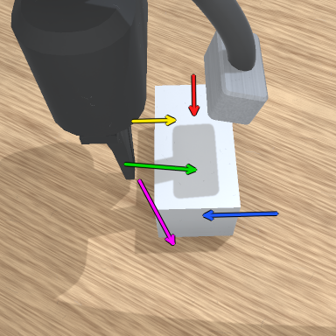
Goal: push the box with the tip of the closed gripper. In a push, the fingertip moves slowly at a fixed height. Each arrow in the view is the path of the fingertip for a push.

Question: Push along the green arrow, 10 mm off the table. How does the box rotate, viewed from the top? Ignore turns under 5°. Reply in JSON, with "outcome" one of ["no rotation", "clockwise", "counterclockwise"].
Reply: {"outcome": "no rotation"}
